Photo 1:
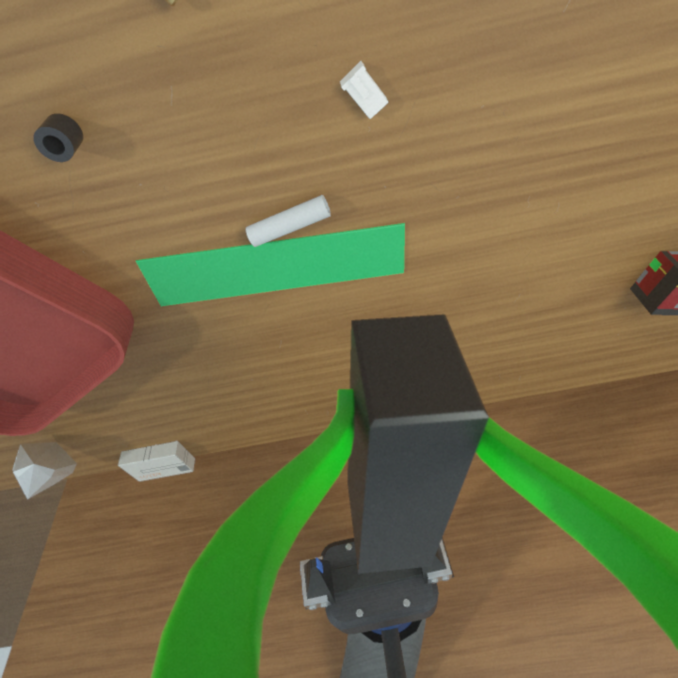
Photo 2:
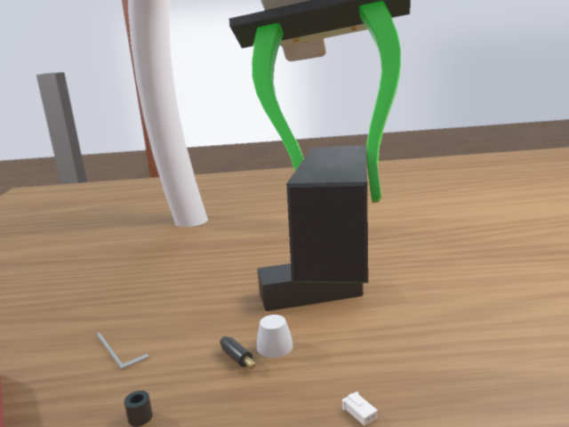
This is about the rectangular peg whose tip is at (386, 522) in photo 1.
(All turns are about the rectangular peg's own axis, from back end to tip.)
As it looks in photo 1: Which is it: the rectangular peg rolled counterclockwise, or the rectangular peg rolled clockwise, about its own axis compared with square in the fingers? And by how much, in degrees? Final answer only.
Counterclockwise, 7 deg
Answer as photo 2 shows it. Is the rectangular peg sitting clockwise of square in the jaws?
Yes
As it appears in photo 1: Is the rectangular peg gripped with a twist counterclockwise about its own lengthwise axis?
Yes
